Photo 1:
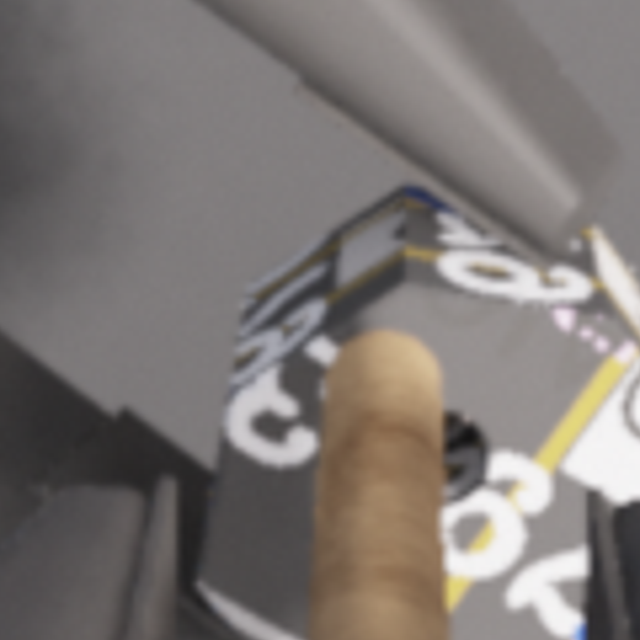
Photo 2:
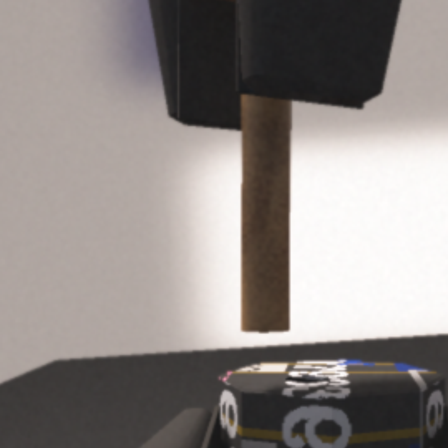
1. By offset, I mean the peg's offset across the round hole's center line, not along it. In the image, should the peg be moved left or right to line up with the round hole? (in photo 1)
Right
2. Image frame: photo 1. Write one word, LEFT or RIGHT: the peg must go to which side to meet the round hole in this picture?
RIGHT
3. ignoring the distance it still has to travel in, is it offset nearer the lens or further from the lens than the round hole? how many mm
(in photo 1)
nearer the lens, 8.5 mm
